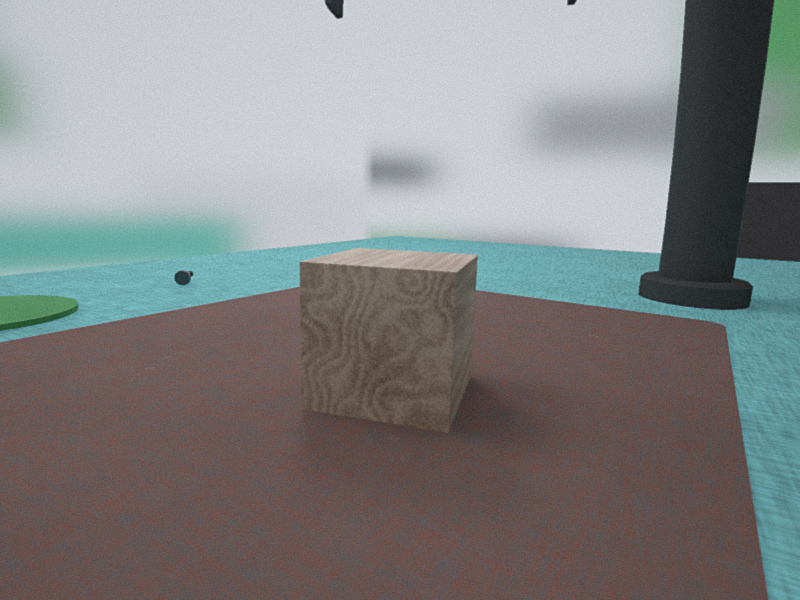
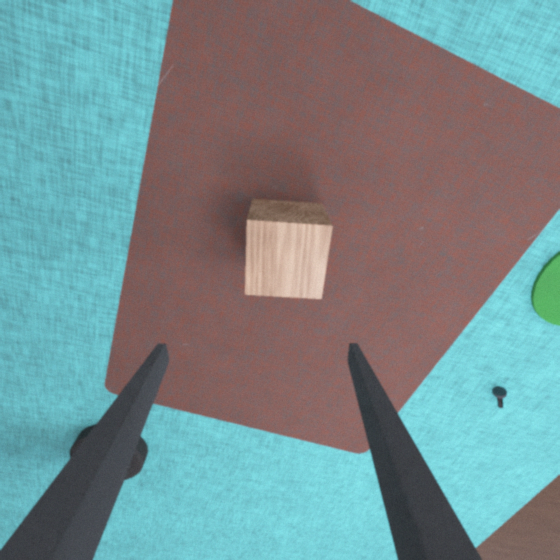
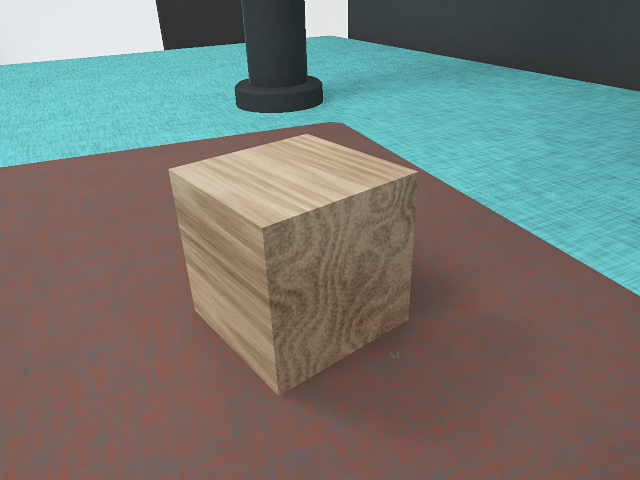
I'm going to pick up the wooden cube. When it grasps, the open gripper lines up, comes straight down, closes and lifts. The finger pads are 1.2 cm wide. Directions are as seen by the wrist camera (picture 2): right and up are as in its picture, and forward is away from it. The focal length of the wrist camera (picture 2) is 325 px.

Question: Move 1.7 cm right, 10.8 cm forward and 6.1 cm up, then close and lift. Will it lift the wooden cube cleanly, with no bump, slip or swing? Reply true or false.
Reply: true

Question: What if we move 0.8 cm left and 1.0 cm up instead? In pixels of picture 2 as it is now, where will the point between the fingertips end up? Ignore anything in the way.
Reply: (241, 331)

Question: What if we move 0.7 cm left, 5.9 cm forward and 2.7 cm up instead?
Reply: (253, 290)
